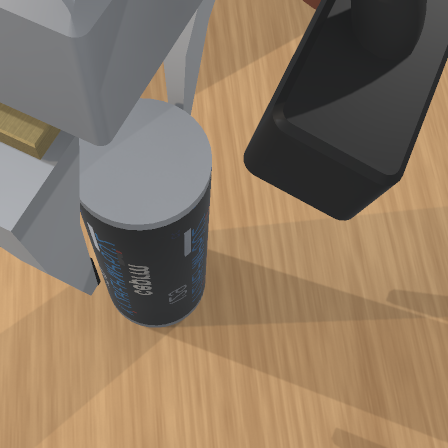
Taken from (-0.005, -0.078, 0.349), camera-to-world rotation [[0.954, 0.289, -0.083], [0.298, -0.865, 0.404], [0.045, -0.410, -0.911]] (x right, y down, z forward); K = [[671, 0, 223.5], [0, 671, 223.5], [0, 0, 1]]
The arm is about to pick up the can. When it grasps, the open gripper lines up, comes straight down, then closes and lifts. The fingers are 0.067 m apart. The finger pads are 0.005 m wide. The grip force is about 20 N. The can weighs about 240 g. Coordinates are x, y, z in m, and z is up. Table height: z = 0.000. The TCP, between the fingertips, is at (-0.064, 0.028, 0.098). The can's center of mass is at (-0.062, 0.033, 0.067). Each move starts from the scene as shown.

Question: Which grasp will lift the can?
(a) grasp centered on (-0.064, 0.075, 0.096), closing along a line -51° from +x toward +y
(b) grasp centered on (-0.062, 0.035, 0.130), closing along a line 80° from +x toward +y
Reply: (b)

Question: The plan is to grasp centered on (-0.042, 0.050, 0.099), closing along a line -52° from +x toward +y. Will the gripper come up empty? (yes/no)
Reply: yes

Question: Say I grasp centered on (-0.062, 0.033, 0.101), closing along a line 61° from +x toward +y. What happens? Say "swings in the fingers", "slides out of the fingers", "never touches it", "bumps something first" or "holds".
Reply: holds

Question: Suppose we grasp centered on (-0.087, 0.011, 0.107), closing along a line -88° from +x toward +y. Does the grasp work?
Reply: No.

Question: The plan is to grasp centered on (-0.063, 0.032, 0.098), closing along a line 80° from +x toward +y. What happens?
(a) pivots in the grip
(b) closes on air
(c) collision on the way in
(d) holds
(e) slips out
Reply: d

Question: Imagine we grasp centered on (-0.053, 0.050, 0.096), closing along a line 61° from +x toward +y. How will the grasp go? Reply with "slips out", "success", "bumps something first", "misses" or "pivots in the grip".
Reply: bumps something first

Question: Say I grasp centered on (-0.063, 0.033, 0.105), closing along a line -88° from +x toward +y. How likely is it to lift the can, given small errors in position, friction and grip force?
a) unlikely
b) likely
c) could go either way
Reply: b

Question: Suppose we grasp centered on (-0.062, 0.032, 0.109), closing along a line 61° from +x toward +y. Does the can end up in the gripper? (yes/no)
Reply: yes

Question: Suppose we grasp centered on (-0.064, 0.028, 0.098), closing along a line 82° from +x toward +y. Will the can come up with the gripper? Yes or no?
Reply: Yes
